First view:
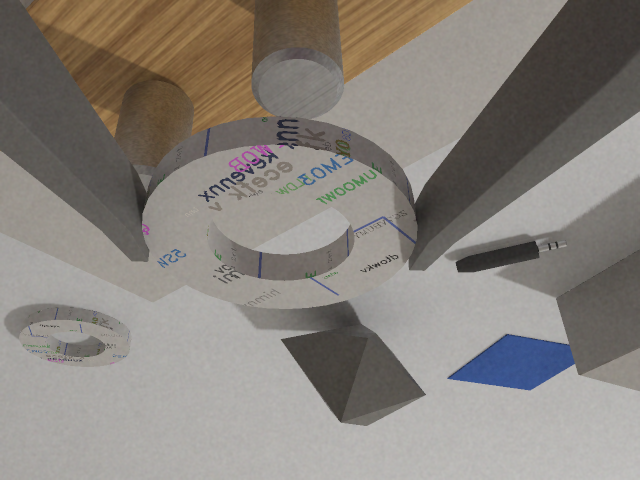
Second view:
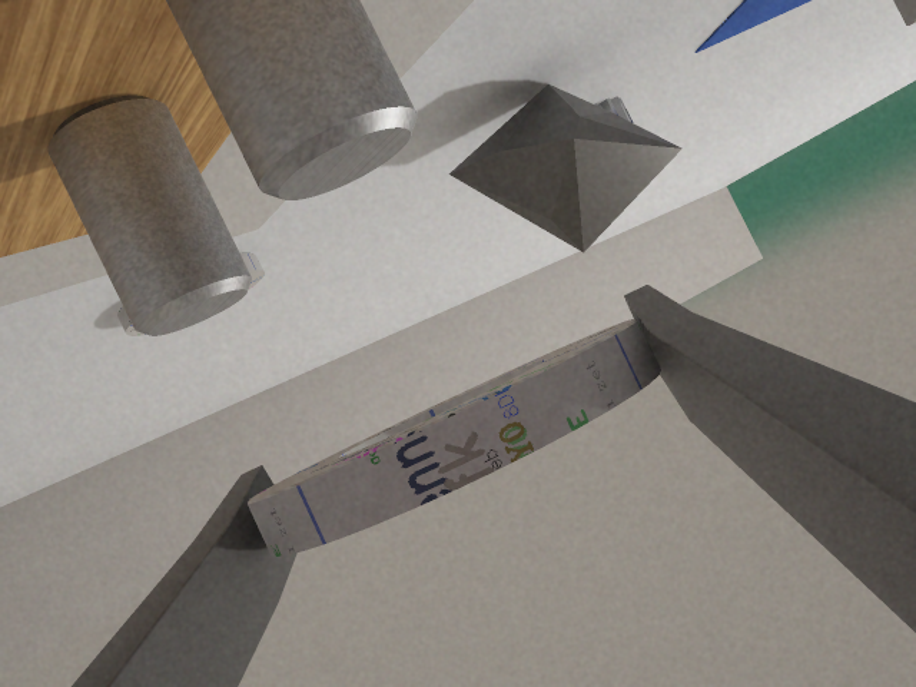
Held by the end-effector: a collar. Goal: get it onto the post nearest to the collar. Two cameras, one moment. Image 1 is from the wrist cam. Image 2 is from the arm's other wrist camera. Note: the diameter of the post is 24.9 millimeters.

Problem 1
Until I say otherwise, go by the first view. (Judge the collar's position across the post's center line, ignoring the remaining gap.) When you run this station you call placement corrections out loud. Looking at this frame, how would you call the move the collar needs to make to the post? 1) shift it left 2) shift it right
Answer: 2

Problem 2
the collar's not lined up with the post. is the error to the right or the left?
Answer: to the left

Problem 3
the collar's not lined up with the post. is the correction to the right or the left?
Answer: to the right

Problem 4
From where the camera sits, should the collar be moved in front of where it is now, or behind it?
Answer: in front

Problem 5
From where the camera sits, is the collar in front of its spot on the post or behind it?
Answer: behind
